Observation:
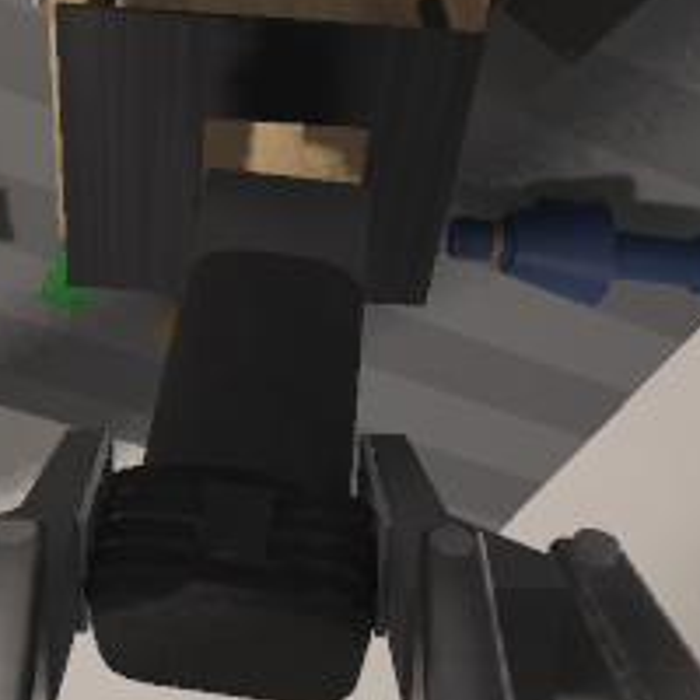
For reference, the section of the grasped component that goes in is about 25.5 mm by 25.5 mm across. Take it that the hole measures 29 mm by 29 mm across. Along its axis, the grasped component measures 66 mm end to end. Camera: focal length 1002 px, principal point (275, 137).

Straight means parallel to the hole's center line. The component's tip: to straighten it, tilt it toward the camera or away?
Away, by 10.7°.
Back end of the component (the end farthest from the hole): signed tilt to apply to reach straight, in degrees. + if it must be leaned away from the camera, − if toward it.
-10.7°
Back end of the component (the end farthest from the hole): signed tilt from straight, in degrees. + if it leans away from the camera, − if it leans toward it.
10.7°
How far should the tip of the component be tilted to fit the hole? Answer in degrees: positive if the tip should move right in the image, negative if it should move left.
-7.7°
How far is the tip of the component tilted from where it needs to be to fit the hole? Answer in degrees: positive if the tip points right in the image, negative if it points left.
+7.7°
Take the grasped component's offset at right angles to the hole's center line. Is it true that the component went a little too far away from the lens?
No
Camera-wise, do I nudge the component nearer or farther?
farther
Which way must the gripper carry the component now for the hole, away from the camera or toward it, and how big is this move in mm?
Away from the camera, 5.9 mm.
